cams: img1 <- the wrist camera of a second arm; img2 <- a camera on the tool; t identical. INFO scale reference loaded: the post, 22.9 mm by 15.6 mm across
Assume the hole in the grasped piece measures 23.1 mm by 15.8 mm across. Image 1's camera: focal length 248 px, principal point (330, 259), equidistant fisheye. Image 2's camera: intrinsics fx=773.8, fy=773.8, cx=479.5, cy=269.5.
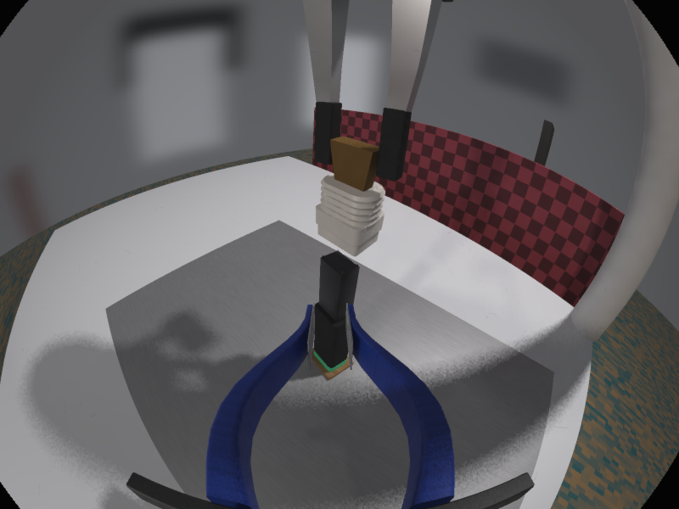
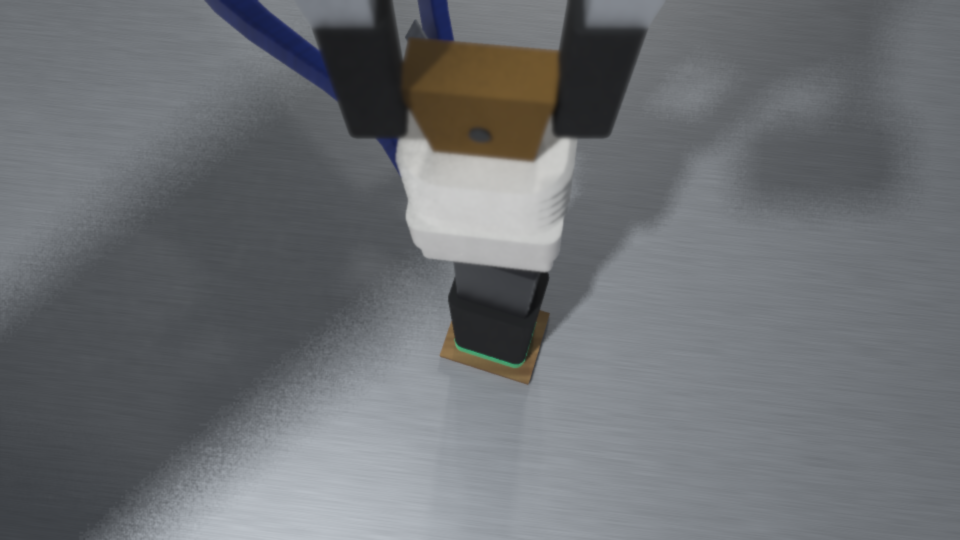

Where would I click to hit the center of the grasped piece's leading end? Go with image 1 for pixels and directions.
(347, 236)
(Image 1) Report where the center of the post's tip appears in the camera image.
(340, 260)
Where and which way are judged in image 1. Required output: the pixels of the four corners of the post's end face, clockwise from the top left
(321, 255), (338, 249), (358, 264), (342, 272)
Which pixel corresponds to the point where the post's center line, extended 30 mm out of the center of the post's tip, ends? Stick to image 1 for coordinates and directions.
(343, 219)
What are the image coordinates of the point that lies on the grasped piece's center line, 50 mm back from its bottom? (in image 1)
(355, 158)
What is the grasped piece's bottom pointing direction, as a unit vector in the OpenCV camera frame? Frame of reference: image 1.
[-0.04, 0.73, 0.68]
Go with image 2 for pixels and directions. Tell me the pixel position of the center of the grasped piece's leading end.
(493, 220)
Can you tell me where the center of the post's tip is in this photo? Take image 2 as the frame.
(502, 238)
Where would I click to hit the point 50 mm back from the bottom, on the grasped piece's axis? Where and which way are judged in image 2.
(482, 98)
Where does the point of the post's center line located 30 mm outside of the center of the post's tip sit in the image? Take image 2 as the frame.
(505, 195)
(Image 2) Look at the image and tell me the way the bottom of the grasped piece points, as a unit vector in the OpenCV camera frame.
[0.05, 0.37, 0.93]
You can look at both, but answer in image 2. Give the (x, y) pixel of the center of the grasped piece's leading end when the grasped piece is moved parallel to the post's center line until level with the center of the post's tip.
(492, 244)
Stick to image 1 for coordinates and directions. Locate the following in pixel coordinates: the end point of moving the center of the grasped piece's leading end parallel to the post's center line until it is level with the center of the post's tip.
(344, 260)
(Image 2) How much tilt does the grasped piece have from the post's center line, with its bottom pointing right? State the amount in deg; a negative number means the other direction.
3.2
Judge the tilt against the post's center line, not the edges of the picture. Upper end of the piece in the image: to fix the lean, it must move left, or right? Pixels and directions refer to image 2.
right
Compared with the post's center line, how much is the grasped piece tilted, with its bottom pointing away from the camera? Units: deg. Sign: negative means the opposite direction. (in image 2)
-5.3
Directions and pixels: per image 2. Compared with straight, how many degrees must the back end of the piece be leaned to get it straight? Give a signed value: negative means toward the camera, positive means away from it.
-5.3°
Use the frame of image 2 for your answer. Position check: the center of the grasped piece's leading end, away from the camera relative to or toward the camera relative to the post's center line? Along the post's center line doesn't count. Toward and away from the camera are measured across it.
toward
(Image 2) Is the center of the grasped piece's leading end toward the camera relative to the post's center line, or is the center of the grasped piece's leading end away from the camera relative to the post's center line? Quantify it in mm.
toward, 1.8 mm
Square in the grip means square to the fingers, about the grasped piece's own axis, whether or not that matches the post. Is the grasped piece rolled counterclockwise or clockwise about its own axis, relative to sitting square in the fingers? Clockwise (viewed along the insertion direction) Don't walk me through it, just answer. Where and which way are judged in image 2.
clockwise
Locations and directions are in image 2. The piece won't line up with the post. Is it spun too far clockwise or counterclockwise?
It's spun 9.6° too far counterclockwise.
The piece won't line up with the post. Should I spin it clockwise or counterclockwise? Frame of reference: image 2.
Spin it 9.6° clockwise.
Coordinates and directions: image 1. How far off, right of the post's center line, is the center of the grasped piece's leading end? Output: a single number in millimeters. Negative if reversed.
3.2
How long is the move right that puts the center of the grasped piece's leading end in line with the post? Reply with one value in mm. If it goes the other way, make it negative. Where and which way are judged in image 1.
-3.2
